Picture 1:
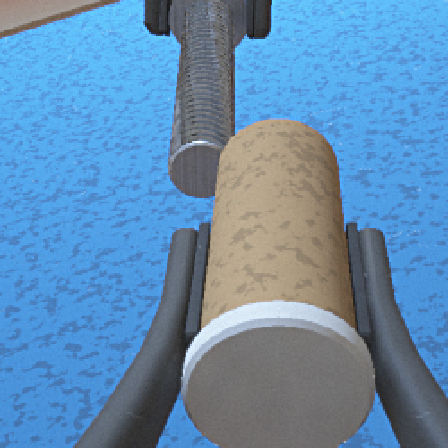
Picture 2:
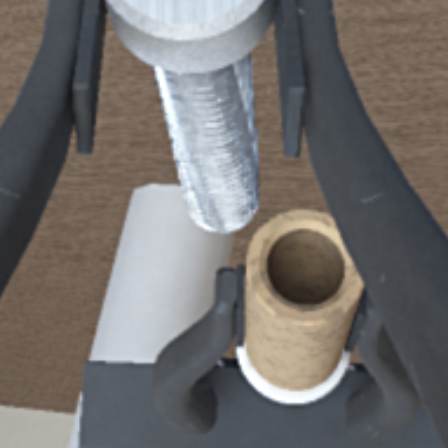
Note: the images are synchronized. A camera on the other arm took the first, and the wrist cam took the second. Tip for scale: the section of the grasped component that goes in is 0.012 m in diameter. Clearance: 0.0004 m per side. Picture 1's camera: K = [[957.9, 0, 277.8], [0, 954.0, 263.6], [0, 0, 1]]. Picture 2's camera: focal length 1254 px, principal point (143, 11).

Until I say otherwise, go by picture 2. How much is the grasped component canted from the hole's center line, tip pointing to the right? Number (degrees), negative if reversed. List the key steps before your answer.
Tip at (223, 197)
50 mm back along its center line: (203, 67)
If it were straight, that would be at (219, 54)
The difference has a component of 15.0 px to the left
At about 8.15 px/mm, that's 15.0 / 8.15 = 1.8 mm
Its rear end leans asin(1.8 / 50) = 2° that way, so its tip points to the right
So: +2
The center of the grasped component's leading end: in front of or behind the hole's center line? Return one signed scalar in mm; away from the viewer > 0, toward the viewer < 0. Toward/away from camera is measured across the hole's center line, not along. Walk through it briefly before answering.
Picture 2: tip at (223, 197), hole at (305, 264)
Picture 1: tip at (201, 172), hole at (278, 171)
Let g be the gap along the axis, d the offset away from picture 2's camera, and s the offset to the right in picture 2
s ≈ -13.9 mm
In picture 2 it looks 7.8 mm out along the axis: 0.3 g + 0.95 d + 0.1 s = 7.8
In picture 1 it looks 0.0 mm out along the axis: 0.48 g - 0.87 d + 0.04 s = 0.0
Solving: g = 11.9 mm, d = 5.9 mm
So: +5.9
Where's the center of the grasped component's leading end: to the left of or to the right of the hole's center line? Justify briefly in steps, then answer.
Tip at (223, 197), hole at (305, 264)
Gap along the axis ≈ 11.9 mm
Pushed straight in, it lands at (223, 222)
Its miss has a component of 84.7 px to the left
Scale that way ≈ 6.11 px/mm
Offset = 84.7 / 6.11 = 13.9 mm
So: left
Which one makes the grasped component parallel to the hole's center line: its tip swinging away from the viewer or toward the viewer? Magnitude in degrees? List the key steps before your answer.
If it were straight, the grasped component would be seen about 20° from end-on
It's seen about 19° from end-on
Its rear end leans 20 - 19 = 1° toward the viewer, so its tip points away from the viewer
So: 1° toward
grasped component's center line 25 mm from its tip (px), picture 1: (204, 106)
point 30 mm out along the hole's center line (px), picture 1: (278, 94)
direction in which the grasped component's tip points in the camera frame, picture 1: [0.04, 0.59, -0.80]
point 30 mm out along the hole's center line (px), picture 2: (316, 200)
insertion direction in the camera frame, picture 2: [0.06, 0.48, 0.88]
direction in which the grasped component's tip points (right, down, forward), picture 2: [0.10, 0.45, 0.89]
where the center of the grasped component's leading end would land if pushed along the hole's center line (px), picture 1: (196, 207)
